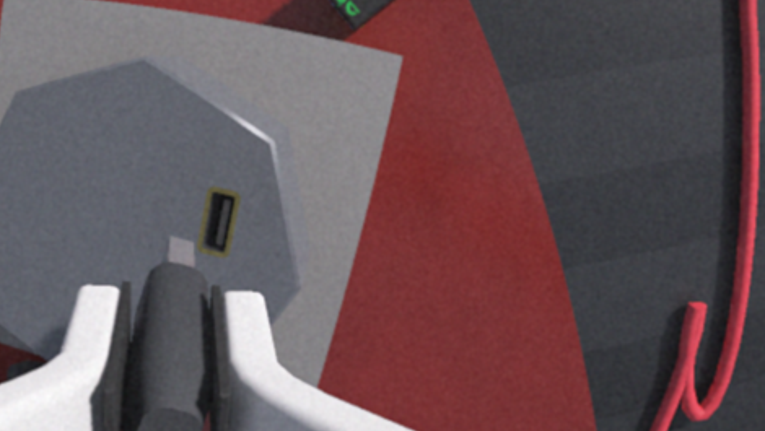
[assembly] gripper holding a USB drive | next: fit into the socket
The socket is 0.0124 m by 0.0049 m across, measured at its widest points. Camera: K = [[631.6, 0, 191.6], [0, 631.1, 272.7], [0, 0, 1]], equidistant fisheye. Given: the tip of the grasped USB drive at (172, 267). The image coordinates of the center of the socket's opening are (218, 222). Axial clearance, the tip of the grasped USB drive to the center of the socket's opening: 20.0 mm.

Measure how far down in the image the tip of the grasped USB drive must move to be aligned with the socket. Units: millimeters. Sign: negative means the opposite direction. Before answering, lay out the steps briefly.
Tip at (172, 267), socket at (218, 222)
Gap along the axis ≈ 20.0 mm
Pushed straight in, it lands at (198, 237)
Its miss has a component of 16.5 px down in the image
Scale that way ≈ 4.68 px/mm
Offset = 16.5 / 4.68 = 3.5 mm
Answer: -3.5
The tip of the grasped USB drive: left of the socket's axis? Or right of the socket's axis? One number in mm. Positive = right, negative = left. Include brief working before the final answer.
Tip at (172, 267), socket at (218, 222)
Gap along the axis ≈ 20.0 mm
Pushed straight in, it lands at (198, 237)
Its miss has a component of 19.9 px left
Scale that way ≈ 4.74 px/mm
Offset = 19.9 / 4.74 = 4.2 mm
Answer: -4.2
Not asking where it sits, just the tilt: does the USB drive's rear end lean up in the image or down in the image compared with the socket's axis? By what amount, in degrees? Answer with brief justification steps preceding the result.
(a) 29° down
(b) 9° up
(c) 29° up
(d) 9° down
Tip at (172, 267)
30 mm back along its center line: (168, 368)
If it were straight, that would be at (111, 336)
The difference has a component of 29.6 px down in the image
At about 6.54 px/mm, that's 29.6 / 6.54 = 4.5 mm
Its rear end leans asin(4.5 / 30) = 9° that way, so its tip points up in the image
Answer: d
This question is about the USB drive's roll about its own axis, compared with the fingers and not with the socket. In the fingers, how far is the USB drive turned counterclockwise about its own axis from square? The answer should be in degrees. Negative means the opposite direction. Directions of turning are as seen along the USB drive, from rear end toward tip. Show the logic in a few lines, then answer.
Across its tip, its midline runs from (159, 264) to (184, 271)
Square in the fingers, that would run from (159, 267) to (184, 268)
So it's rolled about 15° clockwise
Answer: -15
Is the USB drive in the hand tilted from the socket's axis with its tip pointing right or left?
Left
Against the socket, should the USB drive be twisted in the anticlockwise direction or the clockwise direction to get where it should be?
anticlockwise
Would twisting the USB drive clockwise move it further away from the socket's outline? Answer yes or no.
Yes
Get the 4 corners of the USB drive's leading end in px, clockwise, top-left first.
(169, 235), (194, 242), (174, 298), (150, 292)
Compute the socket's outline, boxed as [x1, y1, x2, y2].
[201, 190, 235, 253]
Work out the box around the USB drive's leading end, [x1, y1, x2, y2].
[150, 235, 194, 298]
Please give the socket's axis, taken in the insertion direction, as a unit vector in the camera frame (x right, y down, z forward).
[0.25, -0.32, 0.92]
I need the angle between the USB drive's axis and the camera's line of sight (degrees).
27°
